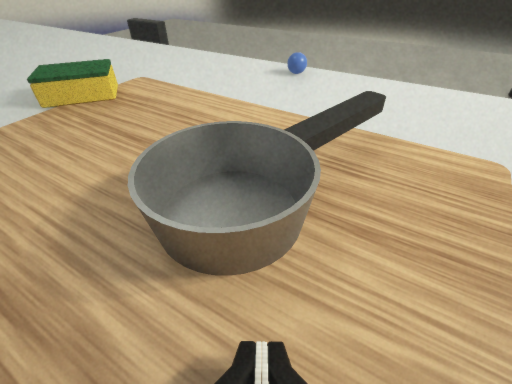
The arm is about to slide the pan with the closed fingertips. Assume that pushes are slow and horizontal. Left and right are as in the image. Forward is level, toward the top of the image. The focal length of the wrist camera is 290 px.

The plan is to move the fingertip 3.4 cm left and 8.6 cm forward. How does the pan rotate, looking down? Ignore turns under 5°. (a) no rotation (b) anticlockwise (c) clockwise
c

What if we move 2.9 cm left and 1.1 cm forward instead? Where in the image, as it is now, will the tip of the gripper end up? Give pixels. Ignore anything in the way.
[198, 328]

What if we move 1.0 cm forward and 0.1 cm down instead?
[261, 330]

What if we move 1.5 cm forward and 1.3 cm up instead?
[261, 305]
